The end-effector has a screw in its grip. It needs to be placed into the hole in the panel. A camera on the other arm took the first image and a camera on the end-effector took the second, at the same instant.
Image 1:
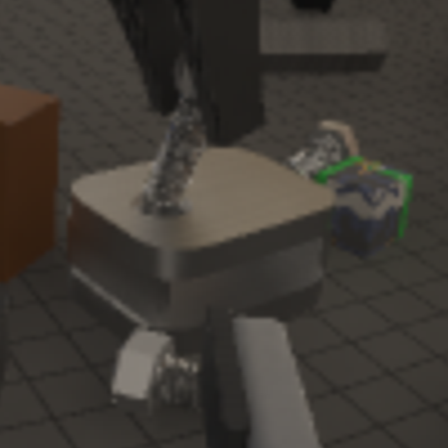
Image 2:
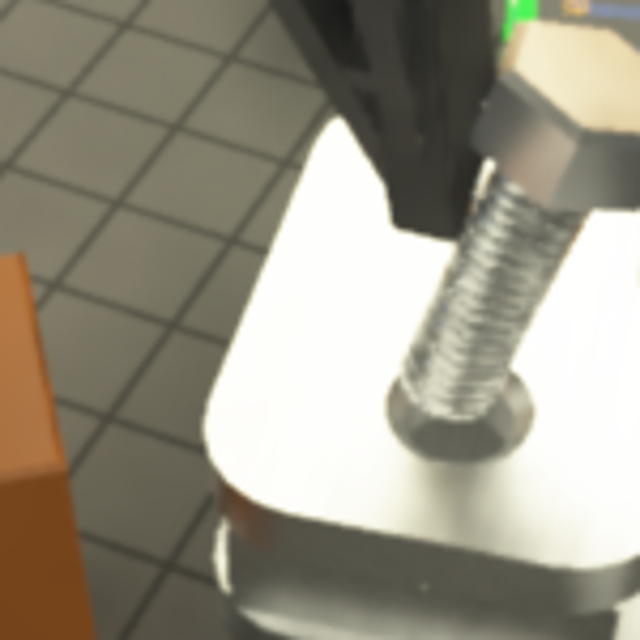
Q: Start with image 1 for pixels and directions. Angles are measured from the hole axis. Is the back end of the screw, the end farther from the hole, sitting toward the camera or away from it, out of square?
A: Toward the camera

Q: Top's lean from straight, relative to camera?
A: 7° toward the camera.

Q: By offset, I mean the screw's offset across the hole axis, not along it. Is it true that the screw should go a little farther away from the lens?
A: No

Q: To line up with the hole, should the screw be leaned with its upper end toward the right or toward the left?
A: Its upper end should be leaned toward the left.

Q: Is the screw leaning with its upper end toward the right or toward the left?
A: Its upper end is leaning toward the right.

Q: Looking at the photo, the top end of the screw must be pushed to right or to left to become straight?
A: left
